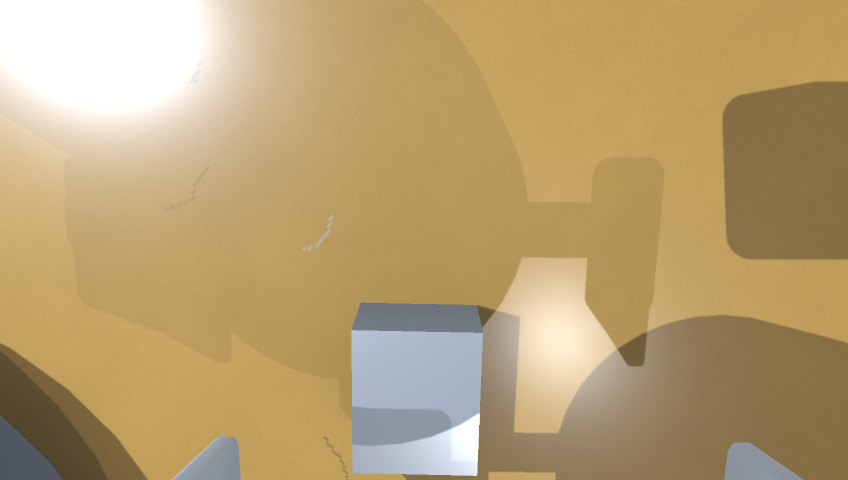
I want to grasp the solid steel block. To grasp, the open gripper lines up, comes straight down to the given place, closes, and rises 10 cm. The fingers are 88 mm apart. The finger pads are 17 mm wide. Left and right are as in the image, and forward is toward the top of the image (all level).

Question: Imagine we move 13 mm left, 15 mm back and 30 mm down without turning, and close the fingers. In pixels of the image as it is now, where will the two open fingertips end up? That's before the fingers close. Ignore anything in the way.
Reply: (227, 461) and (605, 465)

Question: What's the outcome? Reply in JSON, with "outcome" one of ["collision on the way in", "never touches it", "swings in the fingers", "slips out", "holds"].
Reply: {"outcome": "holds"}
